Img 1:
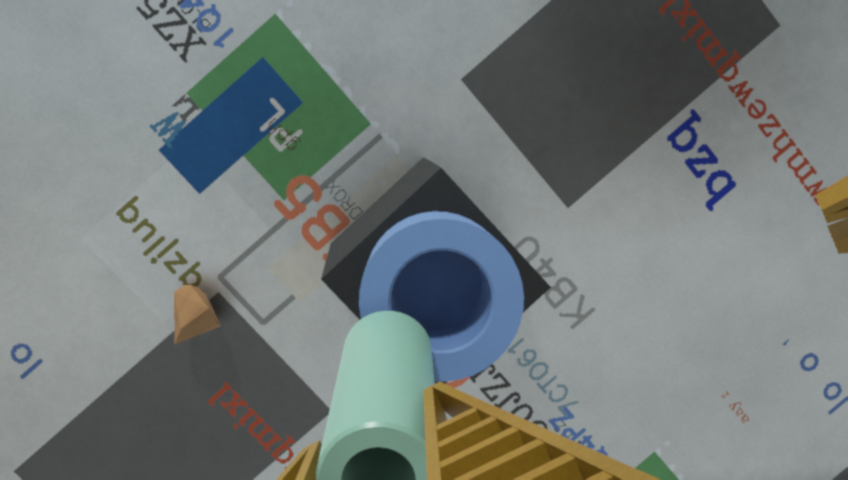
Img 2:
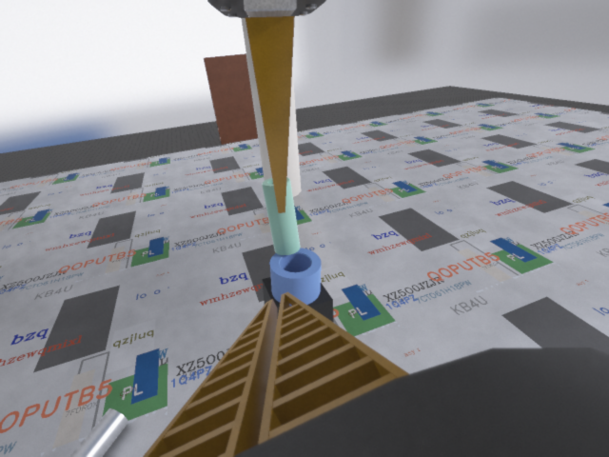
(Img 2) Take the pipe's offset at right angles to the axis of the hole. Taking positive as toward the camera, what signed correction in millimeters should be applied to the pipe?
+15.5 mm

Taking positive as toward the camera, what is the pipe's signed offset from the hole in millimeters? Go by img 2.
-15.5 mm

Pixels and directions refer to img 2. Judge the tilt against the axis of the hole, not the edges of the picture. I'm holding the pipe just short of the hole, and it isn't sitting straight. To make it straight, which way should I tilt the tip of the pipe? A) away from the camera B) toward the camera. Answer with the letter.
A

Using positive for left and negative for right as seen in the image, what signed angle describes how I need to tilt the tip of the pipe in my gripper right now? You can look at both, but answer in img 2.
7°

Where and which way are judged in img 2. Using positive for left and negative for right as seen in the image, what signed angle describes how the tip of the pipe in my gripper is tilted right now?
-7°

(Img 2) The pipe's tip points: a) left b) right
b

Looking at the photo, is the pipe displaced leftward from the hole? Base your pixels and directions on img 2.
Yes

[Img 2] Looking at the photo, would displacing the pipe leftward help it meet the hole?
No

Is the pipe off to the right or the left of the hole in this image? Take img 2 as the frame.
The left
